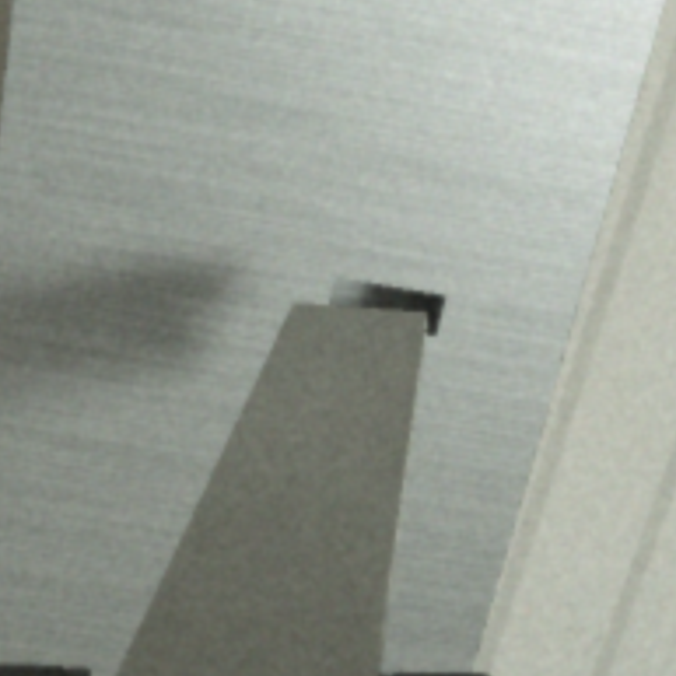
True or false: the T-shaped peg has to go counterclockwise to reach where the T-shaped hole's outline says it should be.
False.

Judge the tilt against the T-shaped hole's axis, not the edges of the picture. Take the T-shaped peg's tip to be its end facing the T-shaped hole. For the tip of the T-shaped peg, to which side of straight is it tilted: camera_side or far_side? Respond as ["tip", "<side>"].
["tip", "far_side"]

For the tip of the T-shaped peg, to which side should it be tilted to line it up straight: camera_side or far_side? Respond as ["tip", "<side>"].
["tip", "camera_side"]

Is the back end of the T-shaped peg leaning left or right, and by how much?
Left, 10°

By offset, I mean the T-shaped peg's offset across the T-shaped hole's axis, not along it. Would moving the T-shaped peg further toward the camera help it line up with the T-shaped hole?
No

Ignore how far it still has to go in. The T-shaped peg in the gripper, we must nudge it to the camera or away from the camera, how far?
Away from the camera, 11 mm.

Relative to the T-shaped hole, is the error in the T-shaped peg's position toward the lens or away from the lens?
Toward the lens

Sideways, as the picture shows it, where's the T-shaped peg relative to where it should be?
Too far left

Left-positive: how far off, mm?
4 mm

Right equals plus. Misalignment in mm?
-4 mm
